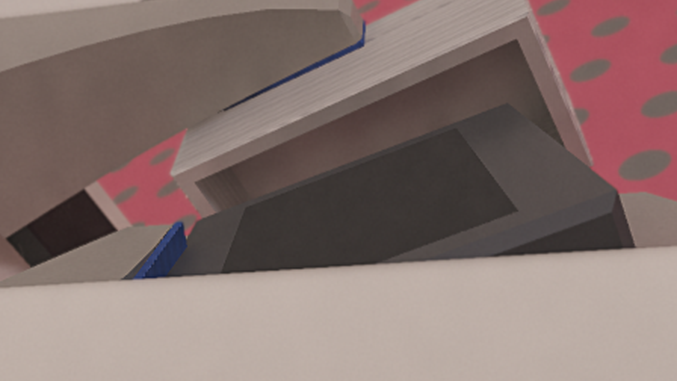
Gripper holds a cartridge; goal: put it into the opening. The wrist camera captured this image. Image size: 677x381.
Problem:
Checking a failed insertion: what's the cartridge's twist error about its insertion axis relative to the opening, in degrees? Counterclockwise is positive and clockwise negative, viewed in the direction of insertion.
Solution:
-6°
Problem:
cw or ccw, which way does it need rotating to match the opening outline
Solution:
ccw
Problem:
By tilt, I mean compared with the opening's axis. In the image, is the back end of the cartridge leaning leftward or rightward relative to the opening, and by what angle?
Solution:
Rightward, 3°
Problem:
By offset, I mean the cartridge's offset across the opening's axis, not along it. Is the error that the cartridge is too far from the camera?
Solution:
Yes
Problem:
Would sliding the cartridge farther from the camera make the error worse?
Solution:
Yes
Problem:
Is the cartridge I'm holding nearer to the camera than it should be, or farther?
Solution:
It's farther than it should be.
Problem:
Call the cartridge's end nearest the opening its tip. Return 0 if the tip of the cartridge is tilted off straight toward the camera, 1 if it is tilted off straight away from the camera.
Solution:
1
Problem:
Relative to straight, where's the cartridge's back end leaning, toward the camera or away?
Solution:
It's leaning toward the camera.
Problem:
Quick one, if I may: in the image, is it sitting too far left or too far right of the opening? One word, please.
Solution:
left
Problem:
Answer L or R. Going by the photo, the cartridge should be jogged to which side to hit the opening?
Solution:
R
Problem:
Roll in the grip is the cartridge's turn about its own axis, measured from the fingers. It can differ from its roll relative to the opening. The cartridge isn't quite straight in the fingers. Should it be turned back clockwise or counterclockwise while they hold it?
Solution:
It should be turned back clockwise, 16 degrees.
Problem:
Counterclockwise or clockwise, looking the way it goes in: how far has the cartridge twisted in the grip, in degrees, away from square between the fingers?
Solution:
counterclockwise, 16 degrees
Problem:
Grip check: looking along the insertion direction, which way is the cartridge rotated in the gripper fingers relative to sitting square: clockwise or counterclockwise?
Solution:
Counterclockwise
